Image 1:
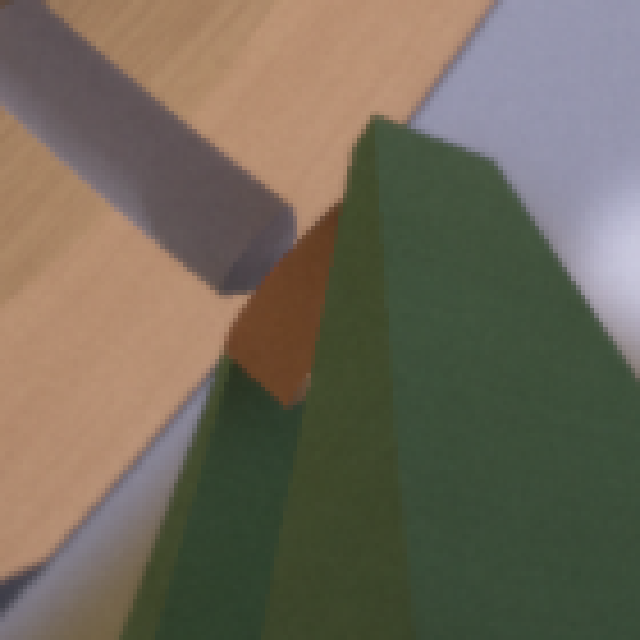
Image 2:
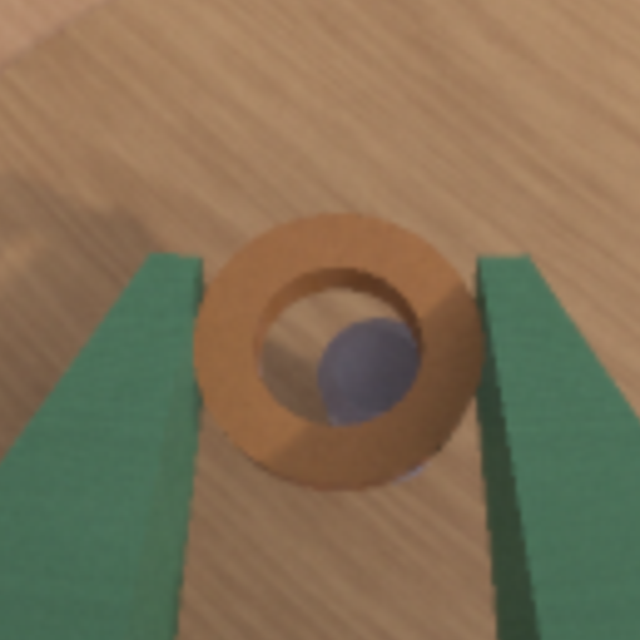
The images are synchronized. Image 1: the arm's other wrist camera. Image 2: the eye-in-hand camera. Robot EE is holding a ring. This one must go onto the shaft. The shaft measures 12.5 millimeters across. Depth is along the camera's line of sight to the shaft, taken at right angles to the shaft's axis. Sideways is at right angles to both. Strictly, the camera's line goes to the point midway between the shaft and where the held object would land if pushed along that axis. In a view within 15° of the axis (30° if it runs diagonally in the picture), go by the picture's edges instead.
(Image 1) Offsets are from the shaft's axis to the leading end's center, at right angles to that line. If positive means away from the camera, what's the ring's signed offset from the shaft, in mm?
-2 mm
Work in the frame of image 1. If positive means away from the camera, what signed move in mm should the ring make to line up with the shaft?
+2 mm
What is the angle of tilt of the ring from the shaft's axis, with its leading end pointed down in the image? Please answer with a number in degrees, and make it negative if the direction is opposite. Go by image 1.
-4
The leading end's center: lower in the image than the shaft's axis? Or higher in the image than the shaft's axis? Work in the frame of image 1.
higher
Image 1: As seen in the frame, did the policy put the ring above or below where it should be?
Above
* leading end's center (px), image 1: (311, 258)
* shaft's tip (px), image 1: (271, 262)
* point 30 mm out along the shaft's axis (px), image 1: (506, 429)
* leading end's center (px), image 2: (339, 363)
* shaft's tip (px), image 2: (378, 370)
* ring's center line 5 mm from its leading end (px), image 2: (338, 353)
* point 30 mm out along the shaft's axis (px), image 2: (368, 283)
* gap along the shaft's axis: 3 mm
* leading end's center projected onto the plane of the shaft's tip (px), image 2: (341, 371)
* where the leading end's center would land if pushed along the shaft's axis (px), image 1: (285, 239)
